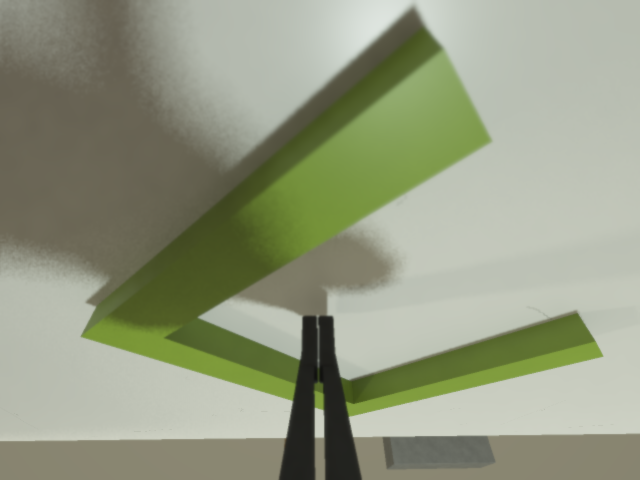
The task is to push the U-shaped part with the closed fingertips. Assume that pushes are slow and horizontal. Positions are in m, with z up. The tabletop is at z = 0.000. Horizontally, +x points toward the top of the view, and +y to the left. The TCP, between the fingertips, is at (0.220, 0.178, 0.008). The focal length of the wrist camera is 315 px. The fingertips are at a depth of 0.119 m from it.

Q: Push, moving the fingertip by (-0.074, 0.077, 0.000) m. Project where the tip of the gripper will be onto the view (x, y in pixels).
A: (177, 392)

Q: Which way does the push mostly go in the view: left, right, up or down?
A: left

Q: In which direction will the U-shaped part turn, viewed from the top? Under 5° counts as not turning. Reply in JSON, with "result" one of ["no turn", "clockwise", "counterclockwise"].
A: {"result": "counterclockwise"}

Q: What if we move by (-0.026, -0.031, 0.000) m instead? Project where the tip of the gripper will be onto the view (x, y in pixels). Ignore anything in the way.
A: (387, 353)

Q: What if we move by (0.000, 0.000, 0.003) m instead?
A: (318, 334)

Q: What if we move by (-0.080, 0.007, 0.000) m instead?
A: (306, 394)

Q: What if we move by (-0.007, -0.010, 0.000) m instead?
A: (343, 334)
